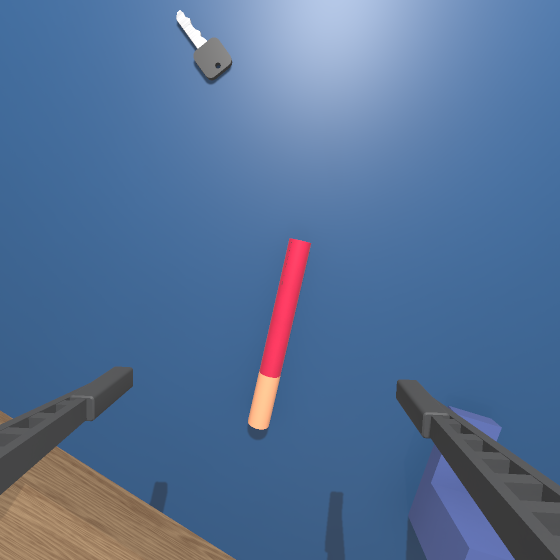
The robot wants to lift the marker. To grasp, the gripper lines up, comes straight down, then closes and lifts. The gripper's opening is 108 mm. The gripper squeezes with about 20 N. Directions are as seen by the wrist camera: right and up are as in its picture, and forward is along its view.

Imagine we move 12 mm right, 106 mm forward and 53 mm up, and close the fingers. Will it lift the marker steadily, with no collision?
Yes.

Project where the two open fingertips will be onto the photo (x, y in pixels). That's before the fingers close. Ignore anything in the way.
(212, 262) and (361, 267)
